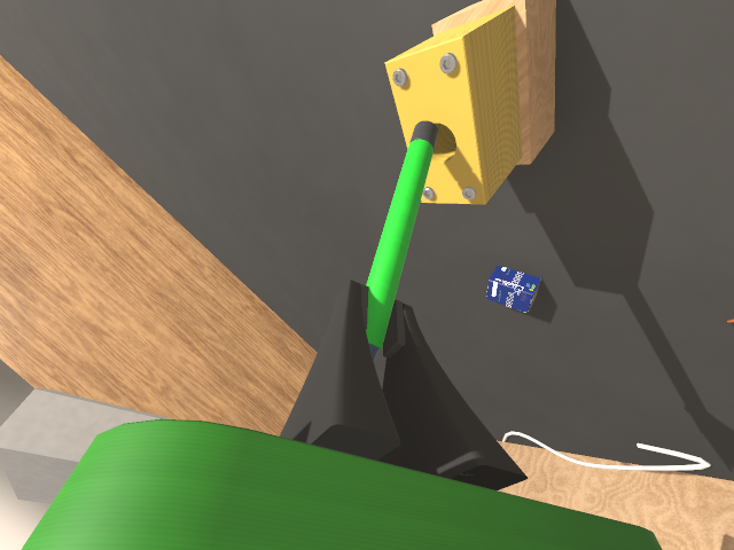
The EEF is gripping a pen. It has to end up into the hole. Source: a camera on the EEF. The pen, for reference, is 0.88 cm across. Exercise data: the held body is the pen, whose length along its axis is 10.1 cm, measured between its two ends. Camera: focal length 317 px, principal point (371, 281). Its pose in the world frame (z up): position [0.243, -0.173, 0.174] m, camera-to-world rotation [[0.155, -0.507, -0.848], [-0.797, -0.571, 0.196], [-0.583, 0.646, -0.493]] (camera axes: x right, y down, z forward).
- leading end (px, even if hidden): (426, 129)
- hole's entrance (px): (437, 143)
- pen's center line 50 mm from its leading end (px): (393, 246)
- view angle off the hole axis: 36°
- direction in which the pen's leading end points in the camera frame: [0.27, -0.89, 0.38]
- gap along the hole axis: 4 mm
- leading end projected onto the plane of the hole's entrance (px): (431, 125)
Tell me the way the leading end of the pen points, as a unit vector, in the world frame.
[0.17, 0.37, -0.91]
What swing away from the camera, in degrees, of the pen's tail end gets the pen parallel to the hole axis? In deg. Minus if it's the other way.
1
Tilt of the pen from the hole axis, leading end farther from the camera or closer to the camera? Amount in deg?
farther, 1°
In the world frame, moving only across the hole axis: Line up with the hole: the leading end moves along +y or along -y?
-y
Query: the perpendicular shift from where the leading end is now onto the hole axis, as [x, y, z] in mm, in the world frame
[-5.0, -4.8, 0.0]
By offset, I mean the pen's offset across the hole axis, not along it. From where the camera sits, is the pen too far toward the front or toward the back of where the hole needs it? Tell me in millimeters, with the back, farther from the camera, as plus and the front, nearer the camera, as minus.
-2 mm
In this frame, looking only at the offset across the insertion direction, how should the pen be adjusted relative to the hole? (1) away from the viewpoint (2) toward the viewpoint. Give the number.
1
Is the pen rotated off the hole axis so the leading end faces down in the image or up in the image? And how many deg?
up, 24°
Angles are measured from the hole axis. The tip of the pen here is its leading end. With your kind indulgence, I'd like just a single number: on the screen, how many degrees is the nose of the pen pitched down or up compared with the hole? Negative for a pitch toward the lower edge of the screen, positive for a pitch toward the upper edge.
+24°
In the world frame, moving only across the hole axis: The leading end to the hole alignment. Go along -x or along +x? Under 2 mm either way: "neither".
-x
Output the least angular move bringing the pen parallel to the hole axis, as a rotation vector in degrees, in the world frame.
[-22, 10, 0]
